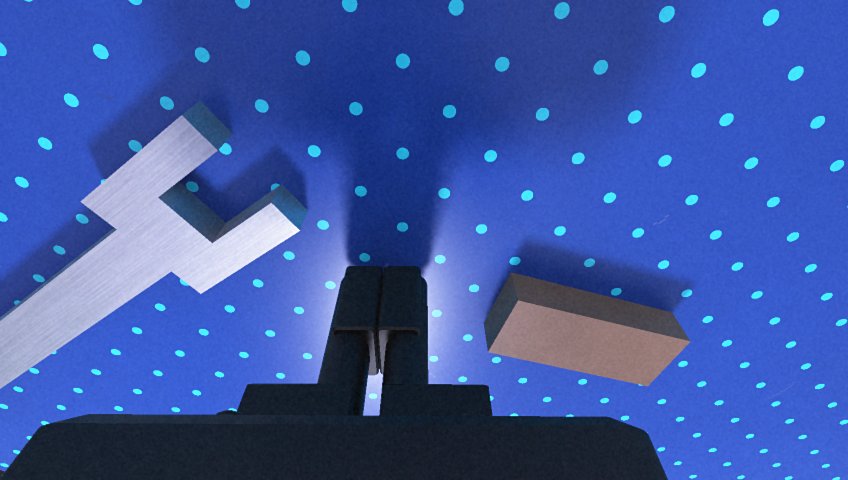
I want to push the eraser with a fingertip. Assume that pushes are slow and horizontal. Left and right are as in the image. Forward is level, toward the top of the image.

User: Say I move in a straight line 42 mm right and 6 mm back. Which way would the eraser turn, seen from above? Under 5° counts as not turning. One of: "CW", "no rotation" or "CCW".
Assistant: CW
